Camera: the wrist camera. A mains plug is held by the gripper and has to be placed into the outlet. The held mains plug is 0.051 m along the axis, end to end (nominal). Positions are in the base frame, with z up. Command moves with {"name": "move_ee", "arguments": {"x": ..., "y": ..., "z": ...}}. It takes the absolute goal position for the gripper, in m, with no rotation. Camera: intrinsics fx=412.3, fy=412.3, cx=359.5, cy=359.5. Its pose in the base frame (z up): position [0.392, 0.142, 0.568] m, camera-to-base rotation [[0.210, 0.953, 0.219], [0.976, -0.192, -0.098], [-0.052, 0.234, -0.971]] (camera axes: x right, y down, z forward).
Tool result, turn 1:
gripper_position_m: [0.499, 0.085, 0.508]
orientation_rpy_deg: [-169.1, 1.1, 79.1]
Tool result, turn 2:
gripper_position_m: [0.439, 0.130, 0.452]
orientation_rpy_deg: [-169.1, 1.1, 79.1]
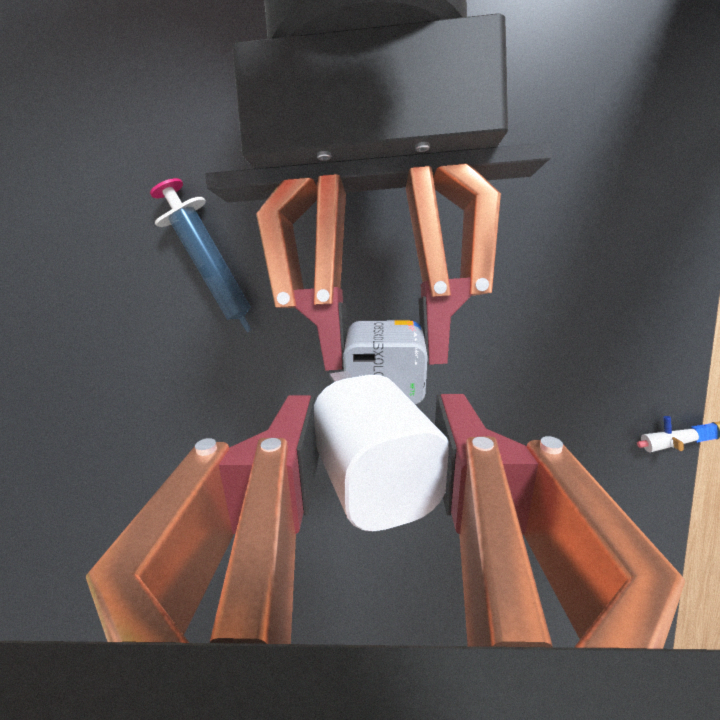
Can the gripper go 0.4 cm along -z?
{"name": "move_ee", "arguments": {"x": 0.439, "y": 0.130, "z": 0.448}}
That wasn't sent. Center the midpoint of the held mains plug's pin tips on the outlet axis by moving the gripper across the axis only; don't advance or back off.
{"name": "move_ee", "arguments": {"x": 0.440, "y": 0.139, "z": 0.452}}
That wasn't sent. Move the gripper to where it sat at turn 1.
{"name": "move_ee", "arguments": {"x": 0.499, "y": 0.085, "z": 0.508}}
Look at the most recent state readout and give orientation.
[-169.1, 1.1, 79.1]
